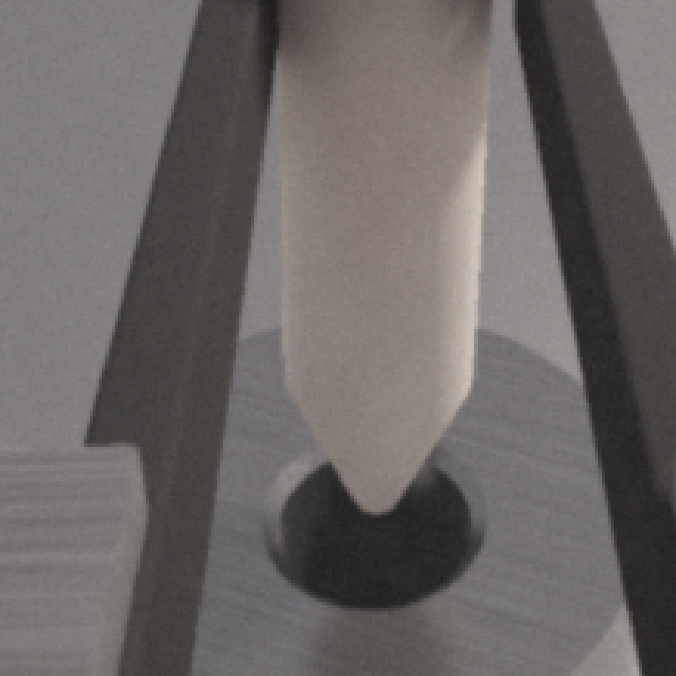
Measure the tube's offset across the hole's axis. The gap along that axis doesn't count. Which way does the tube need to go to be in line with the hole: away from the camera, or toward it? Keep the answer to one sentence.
It needs to go away from the camera.
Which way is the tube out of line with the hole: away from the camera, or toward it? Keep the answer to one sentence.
It is out of line toward the camera.
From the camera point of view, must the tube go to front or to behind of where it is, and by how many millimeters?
To behind, 1.6 mm
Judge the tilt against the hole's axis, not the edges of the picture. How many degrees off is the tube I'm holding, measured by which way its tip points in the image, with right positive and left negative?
-3°
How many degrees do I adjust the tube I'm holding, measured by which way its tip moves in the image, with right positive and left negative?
3°
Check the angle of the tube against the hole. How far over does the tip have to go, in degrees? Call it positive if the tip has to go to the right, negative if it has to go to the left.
+3°
